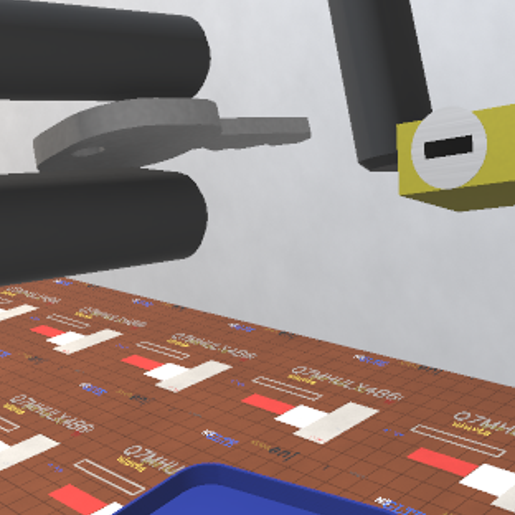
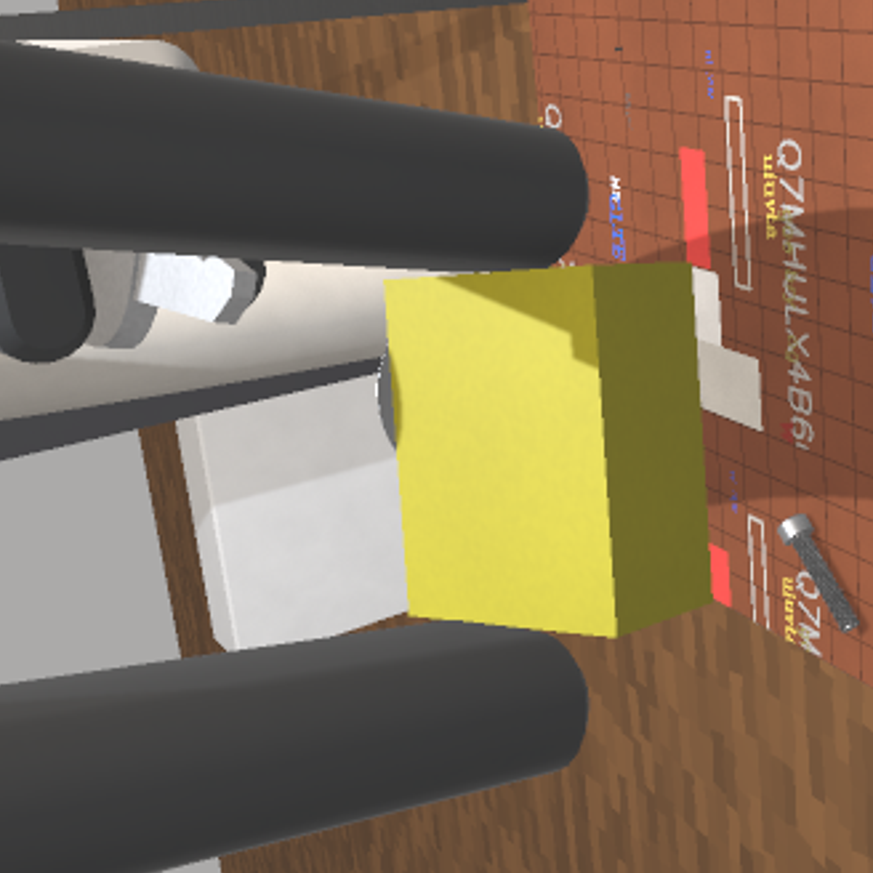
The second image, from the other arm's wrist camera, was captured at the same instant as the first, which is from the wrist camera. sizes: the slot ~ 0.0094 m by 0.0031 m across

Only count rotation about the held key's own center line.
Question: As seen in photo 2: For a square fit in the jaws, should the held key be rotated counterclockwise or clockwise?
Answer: counterclockwise

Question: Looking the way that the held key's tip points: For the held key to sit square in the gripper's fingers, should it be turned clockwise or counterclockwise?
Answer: clockwise

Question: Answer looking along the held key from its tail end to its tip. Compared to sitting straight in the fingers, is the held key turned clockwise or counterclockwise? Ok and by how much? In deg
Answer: counterclockwise, 20.1°

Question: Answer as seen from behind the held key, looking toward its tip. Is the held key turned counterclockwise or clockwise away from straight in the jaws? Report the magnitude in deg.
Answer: counterclockwise, 20.1°
